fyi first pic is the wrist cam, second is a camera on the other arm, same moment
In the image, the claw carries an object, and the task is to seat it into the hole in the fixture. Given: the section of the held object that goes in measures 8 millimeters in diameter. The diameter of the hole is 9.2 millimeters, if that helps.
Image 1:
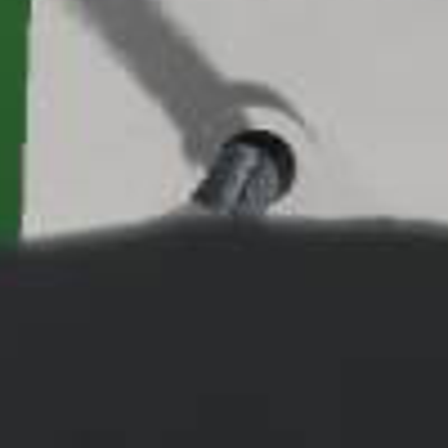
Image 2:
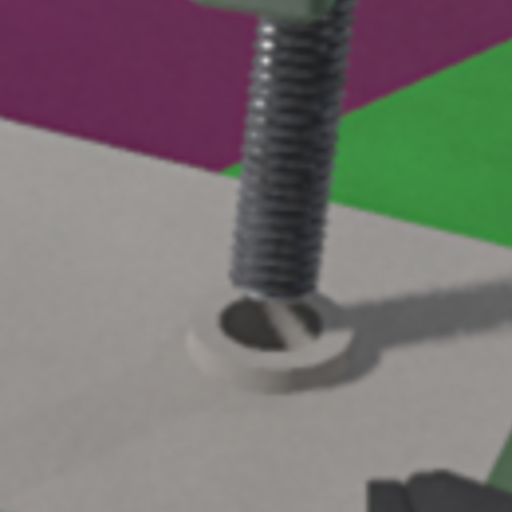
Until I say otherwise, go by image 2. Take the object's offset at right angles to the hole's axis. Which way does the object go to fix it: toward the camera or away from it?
Toward the camera, 1.3 mm.
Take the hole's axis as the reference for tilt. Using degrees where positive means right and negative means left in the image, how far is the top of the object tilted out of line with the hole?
2°
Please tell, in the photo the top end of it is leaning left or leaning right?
right
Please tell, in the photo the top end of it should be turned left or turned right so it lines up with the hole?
left
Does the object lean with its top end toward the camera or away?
away
